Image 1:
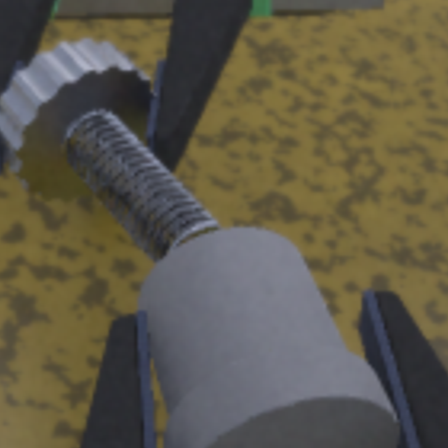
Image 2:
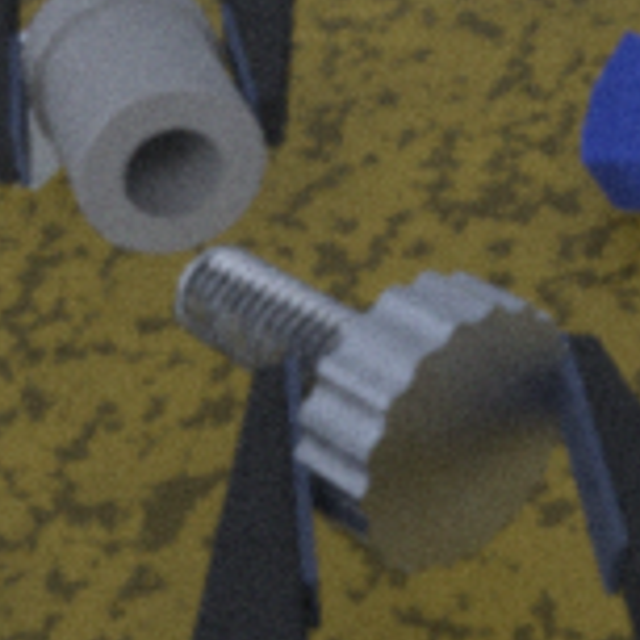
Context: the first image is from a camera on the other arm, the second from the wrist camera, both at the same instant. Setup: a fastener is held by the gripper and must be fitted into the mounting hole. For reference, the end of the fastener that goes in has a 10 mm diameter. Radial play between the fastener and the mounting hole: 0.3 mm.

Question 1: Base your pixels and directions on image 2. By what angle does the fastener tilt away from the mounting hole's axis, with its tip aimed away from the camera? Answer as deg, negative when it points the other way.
+1
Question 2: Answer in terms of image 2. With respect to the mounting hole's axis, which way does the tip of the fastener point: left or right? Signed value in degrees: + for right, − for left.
-22
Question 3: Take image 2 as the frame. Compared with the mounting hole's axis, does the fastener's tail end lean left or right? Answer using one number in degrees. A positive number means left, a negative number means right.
-22
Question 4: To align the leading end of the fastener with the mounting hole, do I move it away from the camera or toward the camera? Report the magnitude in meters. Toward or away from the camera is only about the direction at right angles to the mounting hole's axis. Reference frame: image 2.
toward, 0.0056 m
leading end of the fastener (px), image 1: (196, 254)
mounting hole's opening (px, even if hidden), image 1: (222, 291)
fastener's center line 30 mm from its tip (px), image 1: (79, 125)
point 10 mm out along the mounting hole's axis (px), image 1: (201, 235)
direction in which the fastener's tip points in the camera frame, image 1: [0.56, 0.50, -0.66]
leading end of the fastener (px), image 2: (214, 290)
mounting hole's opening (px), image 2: (173, 173)
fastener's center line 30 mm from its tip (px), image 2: (432, 419)
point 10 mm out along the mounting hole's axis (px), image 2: (199, 226)
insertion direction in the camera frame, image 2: [-0.36, -0.40, 0.84]
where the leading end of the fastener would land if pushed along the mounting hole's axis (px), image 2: (180, 219)
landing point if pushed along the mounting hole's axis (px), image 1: (222, 324)
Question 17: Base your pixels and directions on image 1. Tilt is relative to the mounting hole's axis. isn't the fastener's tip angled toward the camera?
no
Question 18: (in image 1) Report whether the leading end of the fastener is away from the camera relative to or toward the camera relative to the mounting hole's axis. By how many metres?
away, 0.0056 m
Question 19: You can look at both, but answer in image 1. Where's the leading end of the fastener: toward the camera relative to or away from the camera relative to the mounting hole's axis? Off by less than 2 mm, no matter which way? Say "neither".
away
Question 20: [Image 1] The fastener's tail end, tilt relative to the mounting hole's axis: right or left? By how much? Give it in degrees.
left, 19°
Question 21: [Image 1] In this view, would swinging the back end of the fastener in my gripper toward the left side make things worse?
Yes
